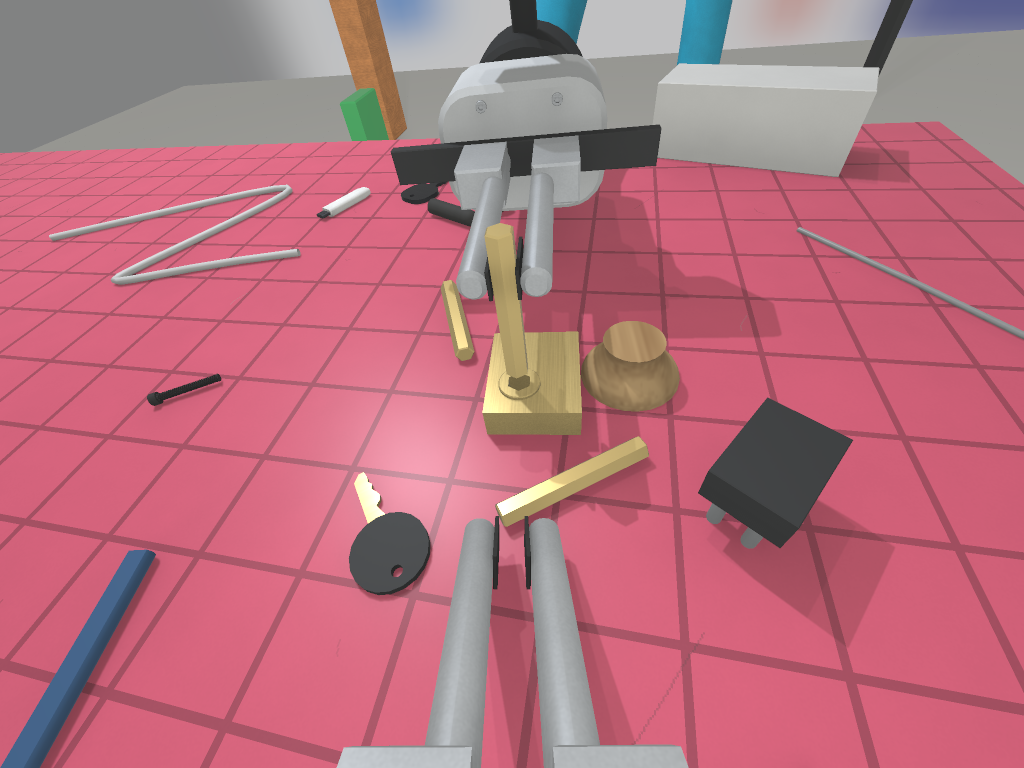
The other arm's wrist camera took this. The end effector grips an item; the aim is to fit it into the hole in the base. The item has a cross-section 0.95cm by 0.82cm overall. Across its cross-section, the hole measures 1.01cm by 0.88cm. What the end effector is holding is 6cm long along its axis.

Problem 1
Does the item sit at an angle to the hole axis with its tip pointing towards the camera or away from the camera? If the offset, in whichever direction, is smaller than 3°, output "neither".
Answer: neither
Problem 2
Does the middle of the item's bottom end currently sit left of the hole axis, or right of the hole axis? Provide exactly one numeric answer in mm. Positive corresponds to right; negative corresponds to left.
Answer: -0.1
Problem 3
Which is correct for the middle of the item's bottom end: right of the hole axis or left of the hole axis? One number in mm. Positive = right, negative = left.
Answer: -0.1
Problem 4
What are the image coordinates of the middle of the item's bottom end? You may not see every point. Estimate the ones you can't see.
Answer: (517, 370)
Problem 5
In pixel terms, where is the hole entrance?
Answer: (519, 381)
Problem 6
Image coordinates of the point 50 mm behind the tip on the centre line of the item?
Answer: (502, 259)
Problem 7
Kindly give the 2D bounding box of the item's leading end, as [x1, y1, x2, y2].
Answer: [508, 363, 526, 377]
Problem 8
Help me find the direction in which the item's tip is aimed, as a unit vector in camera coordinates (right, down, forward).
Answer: [0.10, 0.67, 0.73]
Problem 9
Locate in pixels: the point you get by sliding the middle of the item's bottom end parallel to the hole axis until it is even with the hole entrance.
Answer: (518, 381)
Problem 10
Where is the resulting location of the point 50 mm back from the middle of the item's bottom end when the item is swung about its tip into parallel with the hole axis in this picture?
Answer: (504, 259)
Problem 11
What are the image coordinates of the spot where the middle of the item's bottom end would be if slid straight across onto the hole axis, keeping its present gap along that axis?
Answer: (517, 370)
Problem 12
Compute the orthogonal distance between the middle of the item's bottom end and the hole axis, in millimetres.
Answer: 0.2 mm
